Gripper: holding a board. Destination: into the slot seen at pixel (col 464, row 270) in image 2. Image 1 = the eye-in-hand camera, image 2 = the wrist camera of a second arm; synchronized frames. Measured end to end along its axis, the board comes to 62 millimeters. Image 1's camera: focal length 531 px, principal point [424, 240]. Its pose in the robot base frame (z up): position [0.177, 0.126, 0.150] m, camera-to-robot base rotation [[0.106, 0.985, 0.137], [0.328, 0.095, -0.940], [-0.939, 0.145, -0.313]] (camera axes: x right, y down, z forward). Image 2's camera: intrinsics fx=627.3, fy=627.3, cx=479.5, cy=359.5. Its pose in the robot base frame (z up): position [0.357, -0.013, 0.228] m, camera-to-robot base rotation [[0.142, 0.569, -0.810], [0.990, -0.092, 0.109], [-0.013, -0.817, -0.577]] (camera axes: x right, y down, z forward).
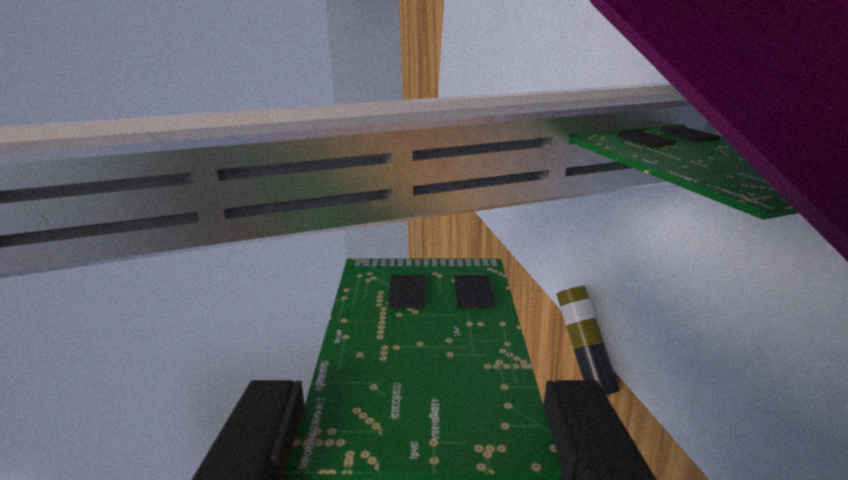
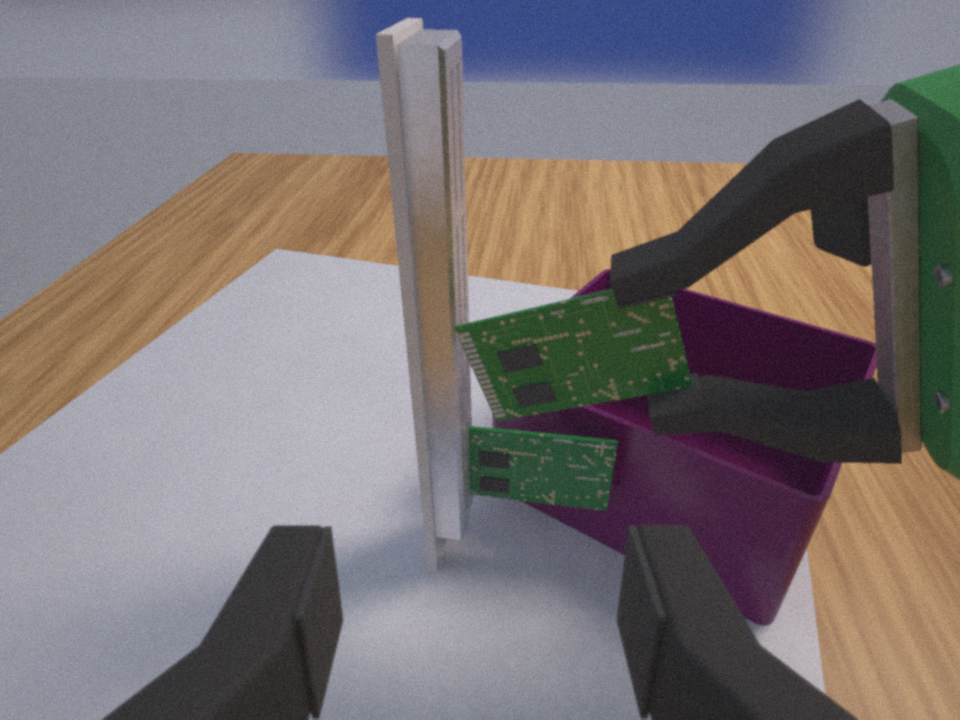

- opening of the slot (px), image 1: [308, 166]
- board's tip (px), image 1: [424, 261]
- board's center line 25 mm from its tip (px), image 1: [424, 319]
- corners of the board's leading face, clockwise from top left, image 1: [346, 258], [501, 258], [500, 264], [347, 264]
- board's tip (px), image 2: [476, 375]
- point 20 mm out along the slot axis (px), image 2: [525, 274]
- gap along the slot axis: 7.6 mm
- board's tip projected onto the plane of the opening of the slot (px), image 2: [452, 373]
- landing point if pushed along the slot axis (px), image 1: [413, 248]
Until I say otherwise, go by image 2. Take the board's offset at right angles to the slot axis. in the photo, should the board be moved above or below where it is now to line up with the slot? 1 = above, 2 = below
1
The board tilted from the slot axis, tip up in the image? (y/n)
no
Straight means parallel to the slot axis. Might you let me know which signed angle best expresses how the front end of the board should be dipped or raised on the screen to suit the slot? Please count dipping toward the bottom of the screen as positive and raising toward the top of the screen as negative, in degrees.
-17°
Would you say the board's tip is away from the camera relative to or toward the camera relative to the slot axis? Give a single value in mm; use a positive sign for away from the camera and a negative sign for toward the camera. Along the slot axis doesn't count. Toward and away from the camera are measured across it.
-7.5
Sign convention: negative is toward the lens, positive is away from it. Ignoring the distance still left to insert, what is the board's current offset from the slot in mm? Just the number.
-7.5
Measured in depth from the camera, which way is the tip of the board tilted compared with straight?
Away from the camera
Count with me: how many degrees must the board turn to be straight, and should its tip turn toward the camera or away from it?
12 degrees, toward the camera.
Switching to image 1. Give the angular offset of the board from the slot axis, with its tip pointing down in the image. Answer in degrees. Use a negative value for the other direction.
-1
